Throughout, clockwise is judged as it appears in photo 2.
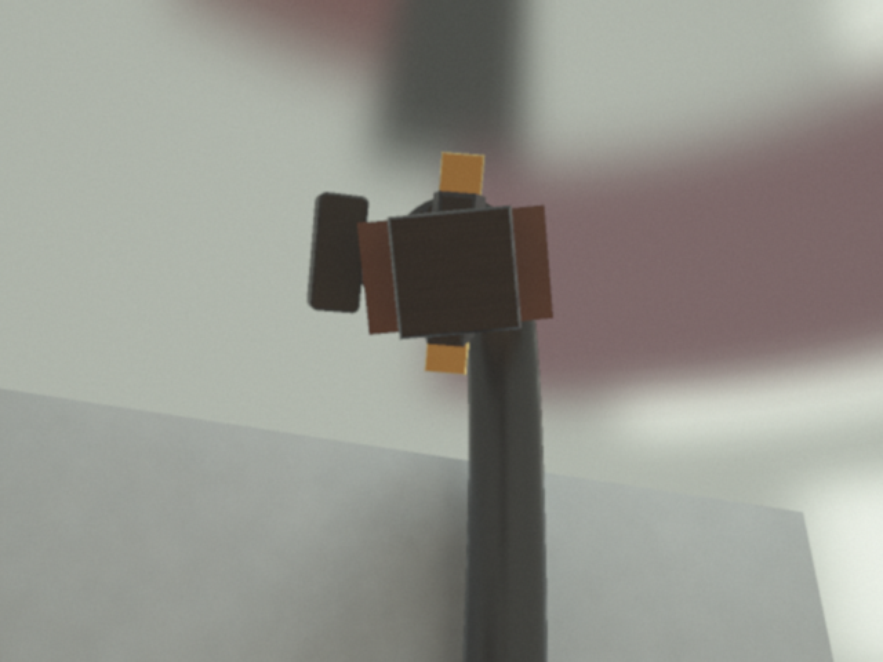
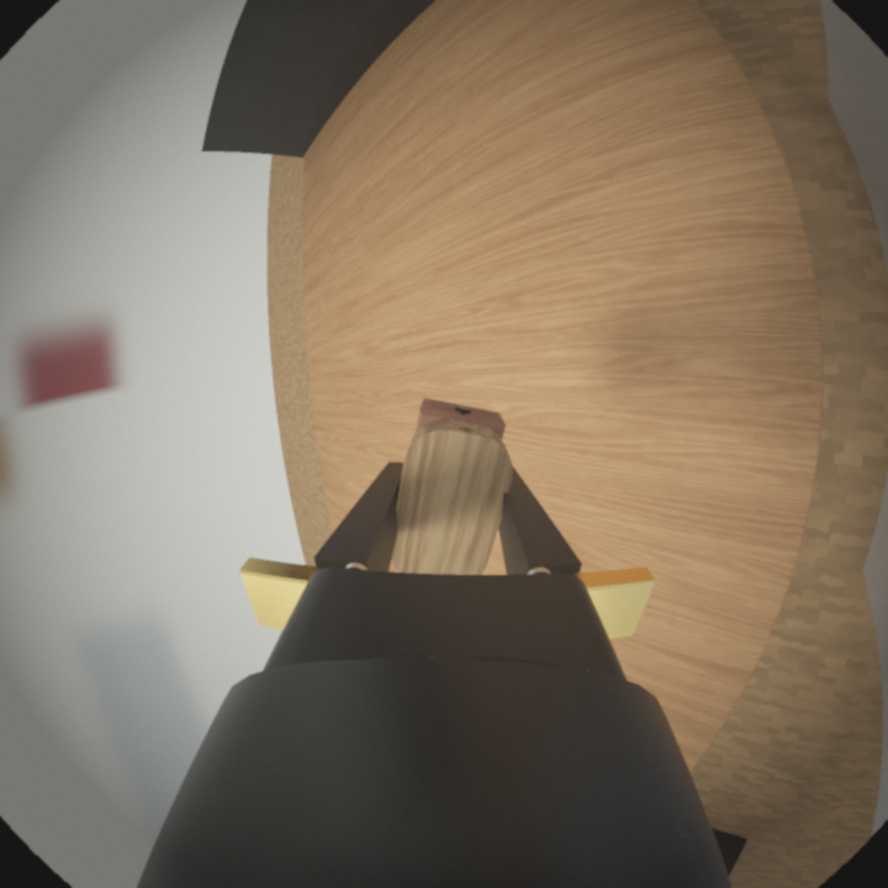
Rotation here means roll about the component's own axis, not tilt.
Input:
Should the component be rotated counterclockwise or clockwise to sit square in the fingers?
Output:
Counterclockwise
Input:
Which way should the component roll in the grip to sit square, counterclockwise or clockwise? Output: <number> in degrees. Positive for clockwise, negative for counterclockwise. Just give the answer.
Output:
-10
